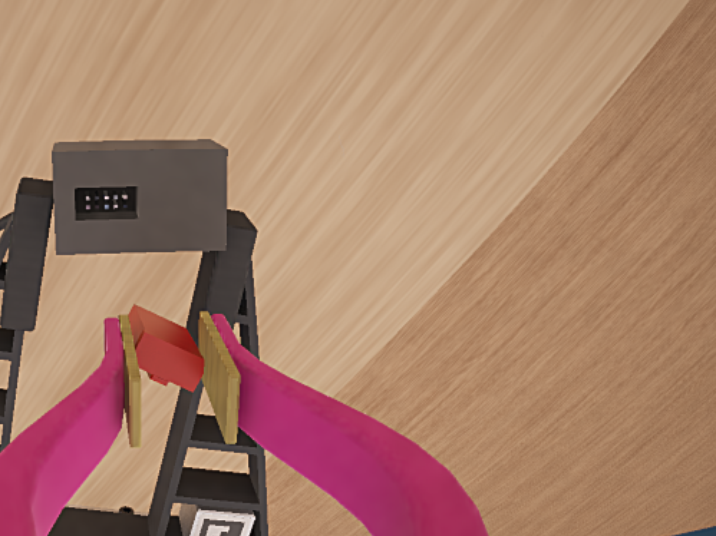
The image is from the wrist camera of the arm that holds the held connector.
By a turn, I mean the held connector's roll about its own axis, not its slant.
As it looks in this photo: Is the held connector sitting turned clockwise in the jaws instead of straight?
Yes
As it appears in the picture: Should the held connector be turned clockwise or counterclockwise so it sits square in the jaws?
Counterclockwise
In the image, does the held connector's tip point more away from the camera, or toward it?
Away
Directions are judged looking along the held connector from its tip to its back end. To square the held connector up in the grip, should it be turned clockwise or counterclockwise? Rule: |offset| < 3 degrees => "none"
Clockwise
